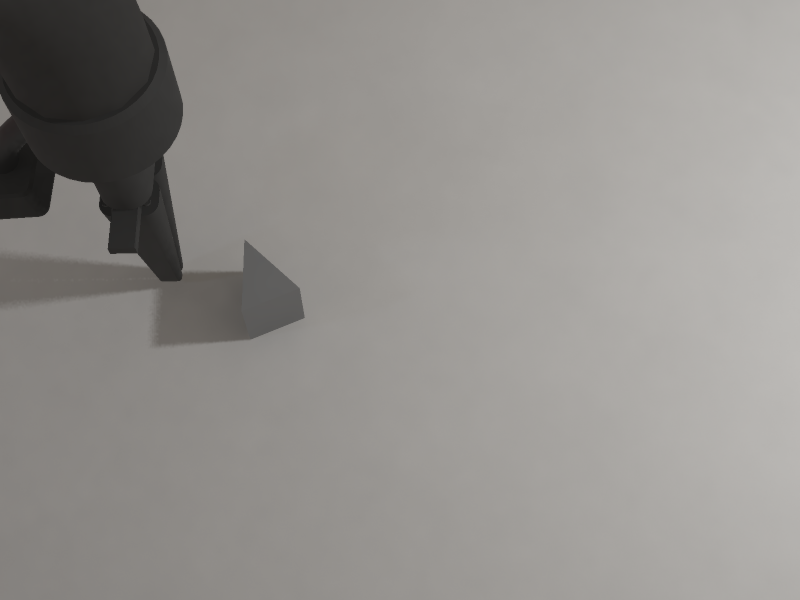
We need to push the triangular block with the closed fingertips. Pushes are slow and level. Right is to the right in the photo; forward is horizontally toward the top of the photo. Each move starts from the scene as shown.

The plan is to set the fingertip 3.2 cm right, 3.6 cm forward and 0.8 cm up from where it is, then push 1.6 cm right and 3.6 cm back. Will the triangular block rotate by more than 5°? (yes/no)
no

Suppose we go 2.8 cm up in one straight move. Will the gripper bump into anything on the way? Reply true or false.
false

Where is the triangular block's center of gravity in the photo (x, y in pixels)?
(265, 294)

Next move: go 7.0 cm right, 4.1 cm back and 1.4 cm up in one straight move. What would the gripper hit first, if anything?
The triangular block
